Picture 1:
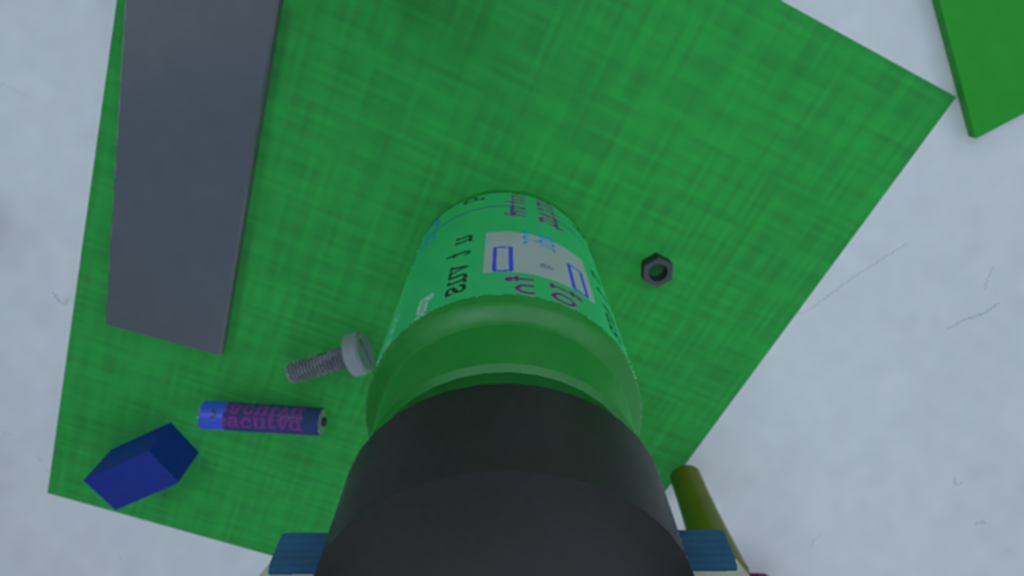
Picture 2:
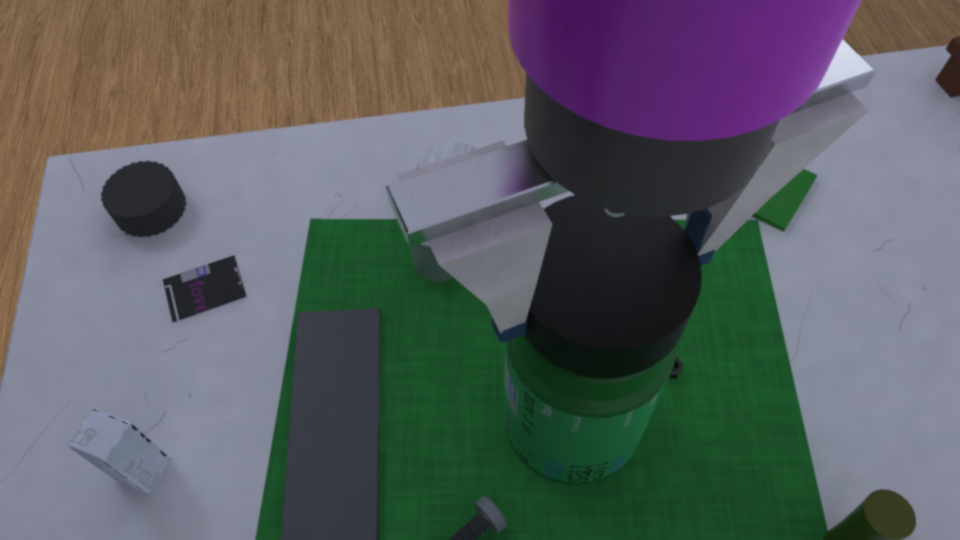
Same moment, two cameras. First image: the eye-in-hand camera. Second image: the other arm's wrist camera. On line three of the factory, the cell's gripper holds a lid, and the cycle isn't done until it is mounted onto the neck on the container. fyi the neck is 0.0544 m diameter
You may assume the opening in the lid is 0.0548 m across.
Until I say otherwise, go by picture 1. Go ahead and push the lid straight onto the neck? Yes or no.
Yes. It's lined up and straight, so push it straight on.
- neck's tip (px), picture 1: [504, 485]
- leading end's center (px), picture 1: [504, 514]
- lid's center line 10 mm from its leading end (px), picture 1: [504, 560]
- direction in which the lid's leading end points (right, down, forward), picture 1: [-0.01, -0.43, 0.90]
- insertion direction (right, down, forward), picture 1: [-0.01, -0.43, 0.90]
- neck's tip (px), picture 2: [596, 308]
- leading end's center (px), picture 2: [599, 298]
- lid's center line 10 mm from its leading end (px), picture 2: [602, 282]
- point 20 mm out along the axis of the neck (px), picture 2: [603, 277]
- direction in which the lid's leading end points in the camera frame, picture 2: [0.02, 0.54, 0.84]
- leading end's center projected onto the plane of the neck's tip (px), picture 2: [596, 308]
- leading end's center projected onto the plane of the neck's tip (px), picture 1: [504, 485]
